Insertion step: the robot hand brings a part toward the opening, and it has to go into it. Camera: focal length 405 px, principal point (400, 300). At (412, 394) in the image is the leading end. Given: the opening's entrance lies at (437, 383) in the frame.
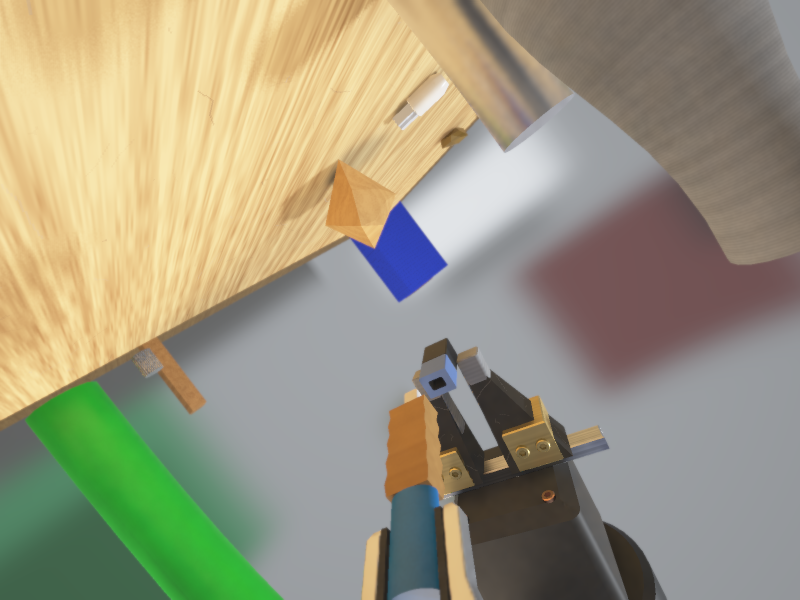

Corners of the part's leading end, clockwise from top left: (403, 394), (416, 387), (421, 395), (409, 401)
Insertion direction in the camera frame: [0.14, -0.37, 0.92]
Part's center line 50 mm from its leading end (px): (415, 521)
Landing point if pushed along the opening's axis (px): (413, 393)

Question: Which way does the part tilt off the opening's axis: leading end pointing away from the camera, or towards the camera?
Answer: Towards

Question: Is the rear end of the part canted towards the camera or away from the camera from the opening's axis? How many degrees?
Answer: Away, 2.4°
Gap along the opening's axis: 0.5 mm
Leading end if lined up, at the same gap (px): (437, 384)

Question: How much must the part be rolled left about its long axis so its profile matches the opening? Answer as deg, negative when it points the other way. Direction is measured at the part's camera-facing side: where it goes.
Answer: -0.5

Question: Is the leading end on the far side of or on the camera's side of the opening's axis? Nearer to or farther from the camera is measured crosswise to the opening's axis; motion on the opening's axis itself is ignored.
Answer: Far side

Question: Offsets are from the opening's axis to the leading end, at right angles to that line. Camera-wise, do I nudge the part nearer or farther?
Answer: nearer

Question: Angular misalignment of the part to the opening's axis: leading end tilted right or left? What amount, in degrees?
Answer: Left, 7.6°

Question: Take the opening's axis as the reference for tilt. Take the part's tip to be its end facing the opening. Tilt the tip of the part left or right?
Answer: Right
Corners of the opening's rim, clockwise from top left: (427, 382), (441, 376), (447, 385), (433, 391)

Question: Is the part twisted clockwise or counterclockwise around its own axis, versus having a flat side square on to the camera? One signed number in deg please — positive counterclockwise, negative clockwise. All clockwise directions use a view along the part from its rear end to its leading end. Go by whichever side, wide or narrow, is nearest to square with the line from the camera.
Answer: 30.1
